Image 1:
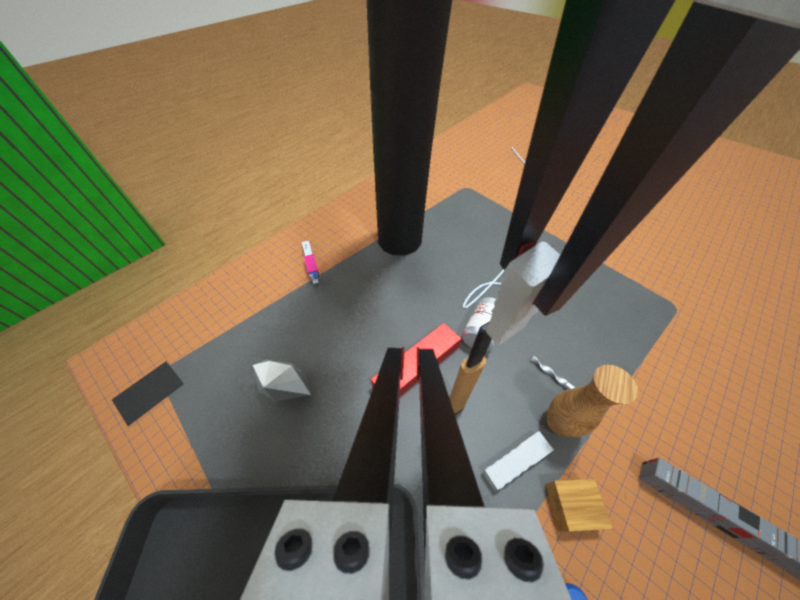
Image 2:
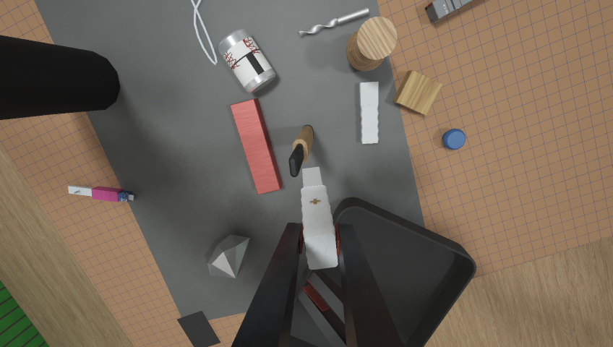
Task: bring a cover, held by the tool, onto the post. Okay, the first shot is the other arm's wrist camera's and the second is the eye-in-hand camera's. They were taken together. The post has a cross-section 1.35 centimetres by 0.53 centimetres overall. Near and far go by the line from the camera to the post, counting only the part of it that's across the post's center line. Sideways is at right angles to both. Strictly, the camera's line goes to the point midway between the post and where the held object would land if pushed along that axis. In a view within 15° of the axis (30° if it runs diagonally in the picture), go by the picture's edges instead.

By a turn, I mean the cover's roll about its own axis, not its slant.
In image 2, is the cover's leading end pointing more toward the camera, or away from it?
Away
